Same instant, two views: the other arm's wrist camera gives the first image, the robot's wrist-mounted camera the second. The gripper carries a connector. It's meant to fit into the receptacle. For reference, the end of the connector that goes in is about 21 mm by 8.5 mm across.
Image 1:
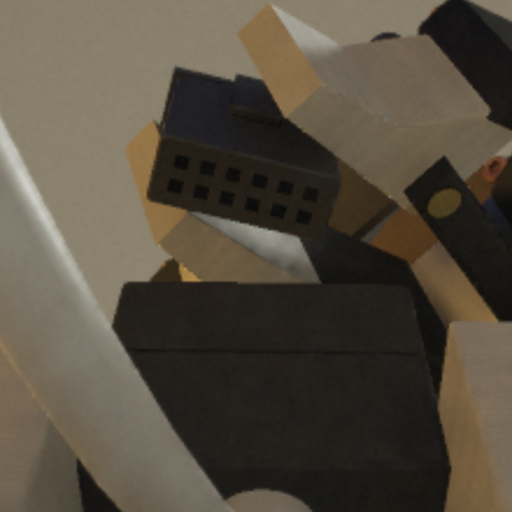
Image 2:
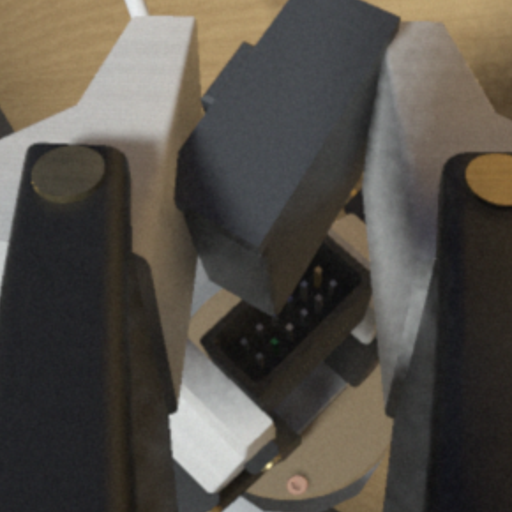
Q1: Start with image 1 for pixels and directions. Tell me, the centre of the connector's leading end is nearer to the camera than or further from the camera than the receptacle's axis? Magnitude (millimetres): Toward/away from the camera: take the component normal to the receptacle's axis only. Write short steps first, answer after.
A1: Image 1: leading end at [243, 189], receptacle at [265, 340]
Image 2: leading end at [291, 215], receptacle at [289, 310]
Let g be the gap along the axis, d the offset away from image 1's camera, and s the offset to the right in image 1
s ≈ -2.8 mm
In image 1 it looks 16.9 mm out along the axis: 0.53 g - 0.84 d - 0.03 s = 16.9
In image 2 it looks 1.1 mm across the axis (right is positive): 0.68 d - 0.74 s = 1.1
Solving: g = 29.5 mm, d = -1.4 mm
=> Nearer, 1.4 mm
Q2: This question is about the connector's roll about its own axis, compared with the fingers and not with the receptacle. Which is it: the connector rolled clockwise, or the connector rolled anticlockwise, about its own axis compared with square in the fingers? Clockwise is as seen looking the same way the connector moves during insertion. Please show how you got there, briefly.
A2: Across its leading end, its midline runs from [152, 168] to [332, 212]
Square in the fingers, that would run from [174, 129] to [308, 248]
So it's rolled about 29° clockwise
=> Clockwise
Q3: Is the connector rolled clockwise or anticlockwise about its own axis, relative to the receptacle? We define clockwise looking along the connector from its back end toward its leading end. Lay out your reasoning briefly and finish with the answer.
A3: Across its leading end, its midline runs from [152, 168] to [332, 212]
Matched to the receptacle, that would run from [150, 189] to [336, 191]
So it's rolled about 14° anticlockwise
=> Anticlockwise
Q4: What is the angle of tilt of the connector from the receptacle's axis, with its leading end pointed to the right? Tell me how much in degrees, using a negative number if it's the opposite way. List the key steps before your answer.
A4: Leading end at [243, 189]
20 mm back along its center line: [247, 128]
If it were straight, that would be at [247, 129]
The difference has a component of 0.0 px to the right
At about 7.66 px/mm, that's 0.0 / 7.66 = 0.0 mm
Its back end leans asin(0.0 / 20) = 0° that way
=> 0
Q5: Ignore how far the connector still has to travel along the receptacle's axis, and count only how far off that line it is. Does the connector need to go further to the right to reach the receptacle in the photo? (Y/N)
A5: Y
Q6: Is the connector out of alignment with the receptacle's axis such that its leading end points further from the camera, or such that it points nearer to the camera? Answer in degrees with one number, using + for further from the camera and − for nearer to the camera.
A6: 1
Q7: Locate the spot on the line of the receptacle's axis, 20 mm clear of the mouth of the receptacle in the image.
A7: [266, 238]
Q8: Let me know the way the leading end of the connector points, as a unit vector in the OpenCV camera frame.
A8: [0.00, 0.57, -0.82]
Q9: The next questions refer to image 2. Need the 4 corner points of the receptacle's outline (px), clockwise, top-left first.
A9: [211, 340], [318, 237], [365, 278], [257, 385]
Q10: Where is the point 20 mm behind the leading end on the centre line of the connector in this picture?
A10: [286, 125]
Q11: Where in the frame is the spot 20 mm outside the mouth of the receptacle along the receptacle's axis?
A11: [285, 268]
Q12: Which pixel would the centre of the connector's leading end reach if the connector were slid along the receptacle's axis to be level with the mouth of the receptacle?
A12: [295, 290]
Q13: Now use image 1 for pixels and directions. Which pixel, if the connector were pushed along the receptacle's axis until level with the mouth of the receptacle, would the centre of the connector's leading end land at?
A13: [233, 326]
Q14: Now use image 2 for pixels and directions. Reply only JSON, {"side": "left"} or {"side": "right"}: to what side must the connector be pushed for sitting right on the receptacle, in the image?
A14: {"side": "left"}
